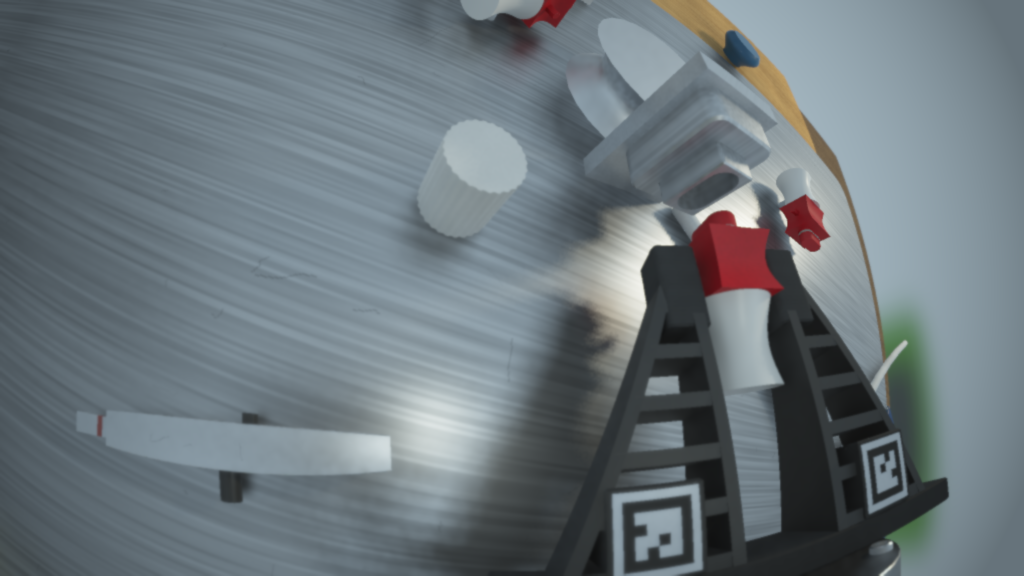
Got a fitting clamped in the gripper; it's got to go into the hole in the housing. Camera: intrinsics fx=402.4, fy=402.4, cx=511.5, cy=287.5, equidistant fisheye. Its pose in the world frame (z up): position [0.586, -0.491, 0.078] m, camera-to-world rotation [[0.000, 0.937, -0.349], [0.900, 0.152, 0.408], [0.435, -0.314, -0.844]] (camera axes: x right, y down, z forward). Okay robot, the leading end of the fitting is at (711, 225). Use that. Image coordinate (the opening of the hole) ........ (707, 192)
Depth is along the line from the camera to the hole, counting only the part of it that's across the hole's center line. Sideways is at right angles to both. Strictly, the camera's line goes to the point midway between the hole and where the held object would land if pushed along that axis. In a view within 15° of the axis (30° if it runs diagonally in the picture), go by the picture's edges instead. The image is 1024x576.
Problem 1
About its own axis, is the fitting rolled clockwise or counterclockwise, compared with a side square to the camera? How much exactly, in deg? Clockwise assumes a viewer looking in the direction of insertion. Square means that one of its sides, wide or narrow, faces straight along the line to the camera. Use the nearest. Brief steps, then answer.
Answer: Across its tip, its midline runs from (700, 224) to (723, 226)
Square to the camera, that would run from (698, 228) to (725, 222)
So it's rolled about 35° clockwise
So: 35° clockwise
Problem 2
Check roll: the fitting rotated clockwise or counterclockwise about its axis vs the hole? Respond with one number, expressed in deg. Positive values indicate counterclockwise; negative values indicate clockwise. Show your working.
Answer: Across its tip, its midline runs from (700, 224) to (723, 226)
Matched to the hole, that would run from (703, 221) to (719, 228)
So it's rolled about 23° counterclockwise
So: 23
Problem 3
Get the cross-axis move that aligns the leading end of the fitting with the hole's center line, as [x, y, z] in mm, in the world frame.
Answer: [0.0, -3.2, 3.2]
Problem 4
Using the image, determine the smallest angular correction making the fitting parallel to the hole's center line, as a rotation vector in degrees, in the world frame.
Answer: [0, 0, 0]
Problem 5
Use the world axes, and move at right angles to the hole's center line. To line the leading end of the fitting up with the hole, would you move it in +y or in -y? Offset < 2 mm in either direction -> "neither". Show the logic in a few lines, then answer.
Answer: Move right ≈ 1.1 mm, along [0.00, 0.53, 0.85]
Move away from the camera ≈ -4.4 mm, along [0.00, 0.85, -0.53]
y: 1.1 × 0.53 + -4.4 × 0.85 = -3.2 mm
So: -y
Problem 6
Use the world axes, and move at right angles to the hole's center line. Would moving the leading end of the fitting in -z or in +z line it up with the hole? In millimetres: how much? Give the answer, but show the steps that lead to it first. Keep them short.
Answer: Move right ≈ 1.1 mm, along [0.00, 0.53, 0.85]
Move away from the camera ≈ -4.4 mm, along [0.00, 0.85, -0.53]
z: 1.1 × 0.85 + -4.4 × -0.53 = 3.3 mm
So: 3.3 mm +z
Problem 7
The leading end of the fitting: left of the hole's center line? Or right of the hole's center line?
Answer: Left
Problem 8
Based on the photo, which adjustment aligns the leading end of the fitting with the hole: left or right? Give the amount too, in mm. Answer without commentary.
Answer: 1.1 mm right
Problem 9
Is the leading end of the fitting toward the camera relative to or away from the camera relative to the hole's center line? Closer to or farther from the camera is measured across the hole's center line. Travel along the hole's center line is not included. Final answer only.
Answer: Away
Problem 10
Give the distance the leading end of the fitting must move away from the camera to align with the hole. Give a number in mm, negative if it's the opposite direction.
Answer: -4.4
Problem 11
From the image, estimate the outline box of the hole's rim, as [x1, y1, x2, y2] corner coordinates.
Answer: [677, 172, 739, 209]
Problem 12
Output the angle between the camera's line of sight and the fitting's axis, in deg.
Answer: 64
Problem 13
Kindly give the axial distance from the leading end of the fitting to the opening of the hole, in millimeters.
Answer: 7.3
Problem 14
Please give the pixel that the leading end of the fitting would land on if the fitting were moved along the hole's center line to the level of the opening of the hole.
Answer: (706, 201)
